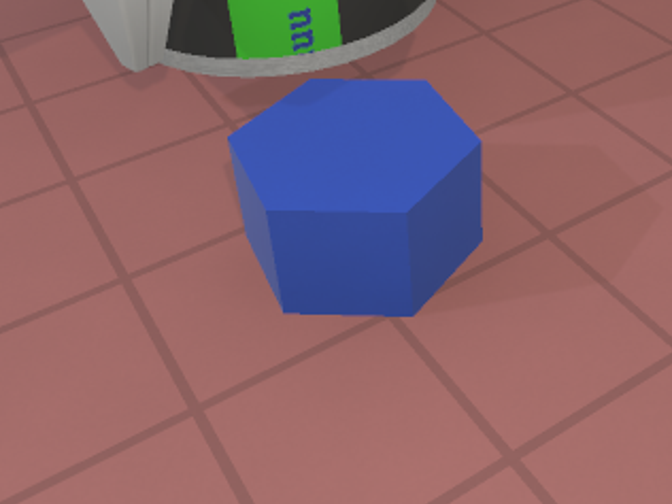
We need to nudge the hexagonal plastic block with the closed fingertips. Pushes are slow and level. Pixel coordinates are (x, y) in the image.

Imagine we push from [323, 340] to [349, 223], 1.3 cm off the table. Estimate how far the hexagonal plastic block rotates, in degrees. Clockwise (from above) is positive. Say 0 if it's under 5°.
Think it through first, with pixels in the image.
In the image, it goes mostly up.
The center of mass is at [358, 190]. Projected to the push's height, it's at [357, 180].
The push's line passes through the center of mass.
Pushing up, through the center of mass, slides it with almost no turn.
Answer: 0
